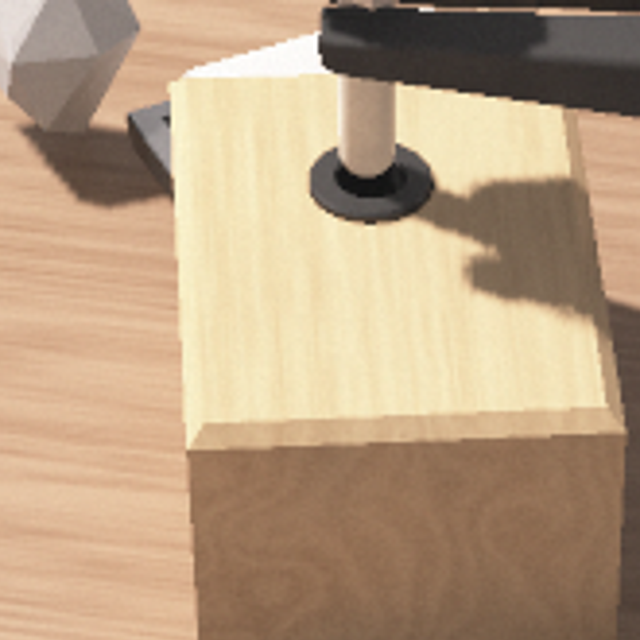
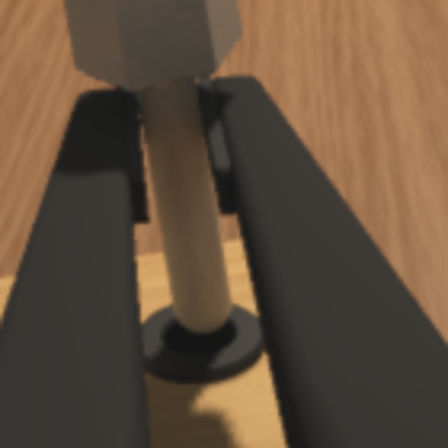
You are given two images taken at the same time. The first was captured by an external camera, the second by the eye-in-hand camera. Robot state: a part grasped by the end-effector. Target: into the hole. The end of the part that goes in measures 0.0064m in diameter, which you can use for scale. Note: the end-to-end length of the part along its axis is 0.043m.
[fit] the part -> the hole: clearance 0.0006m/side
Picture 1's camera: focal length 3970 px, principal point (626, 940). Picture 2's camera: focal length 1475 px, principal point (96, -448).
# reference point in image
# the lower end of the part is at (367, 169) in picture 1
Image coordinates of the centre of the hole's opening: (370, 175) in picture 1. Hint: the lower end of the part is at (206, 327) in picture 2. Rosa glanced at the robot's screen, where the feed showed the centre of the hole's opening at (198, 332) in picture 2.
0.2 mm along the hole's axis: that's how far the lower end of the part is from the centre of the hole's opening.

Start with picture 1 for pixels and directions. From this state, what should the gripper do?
Tilt the part's upper end 4° away from the viewer, pivoting on its tip. Shift the part 0.9 mm toward the viewer. Then push it straight in.
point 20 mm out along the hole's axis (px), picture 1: (368, 26)
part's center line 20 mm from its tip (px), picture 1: (367, 28)
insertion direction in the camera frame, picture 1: [-0.04, 0.66, 0.75]
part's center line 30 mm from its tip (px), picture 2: (160, 53)
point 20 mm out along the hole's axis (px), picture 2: (181, 146)
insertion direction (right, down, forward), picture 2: [0.09, 1.00, 0.03]
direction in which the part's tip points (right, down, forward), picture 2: [0.17, 0.98, 0.05]
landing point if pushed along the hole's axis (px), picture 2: (206, 329)
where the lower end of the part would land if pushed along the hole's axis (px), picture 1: (367, 170)
